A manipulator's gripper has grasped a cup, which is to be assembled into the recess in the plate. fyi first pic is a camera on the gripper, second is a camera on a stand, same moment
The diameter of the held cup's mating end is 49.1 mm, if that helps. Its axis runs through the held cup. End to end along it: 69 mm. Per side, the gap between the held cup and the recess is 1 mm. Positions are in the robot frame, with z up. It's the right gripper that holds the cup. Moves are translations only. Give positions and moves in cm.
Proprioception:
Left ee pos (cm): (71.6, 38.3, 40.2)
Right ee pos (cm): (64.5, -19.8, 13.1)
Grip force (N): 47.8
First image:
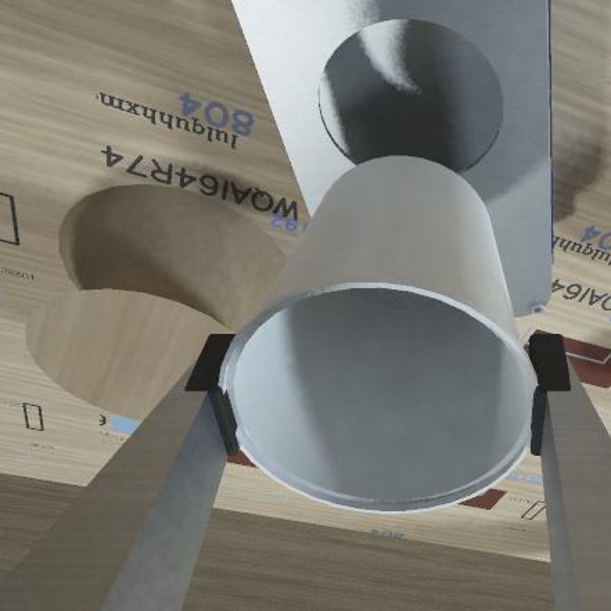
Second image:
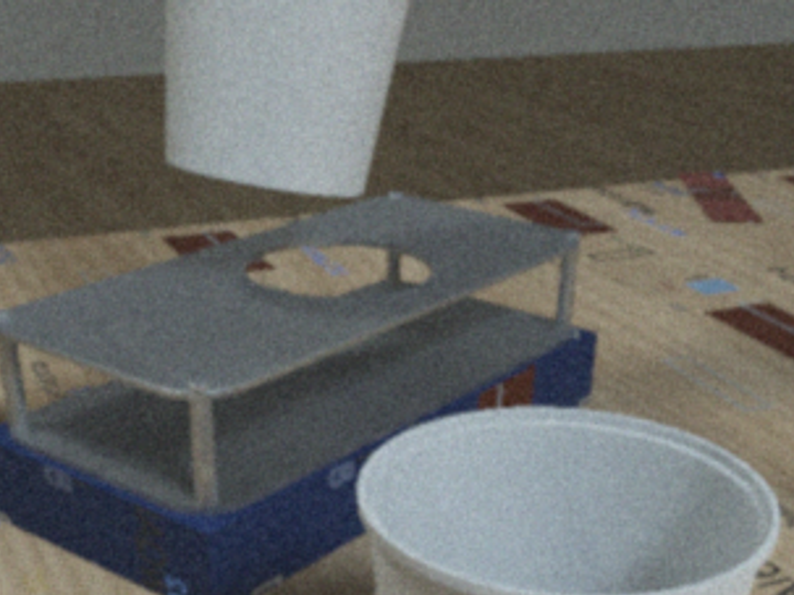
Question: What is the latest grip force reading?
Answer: 47.8 N
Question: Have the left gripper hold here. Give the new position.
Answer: (71.6, 38.3, 40.2)
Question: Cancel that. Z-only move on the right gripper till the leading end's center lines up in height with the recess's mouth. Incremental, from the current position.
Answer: (0.0, 0.0, -2.7)
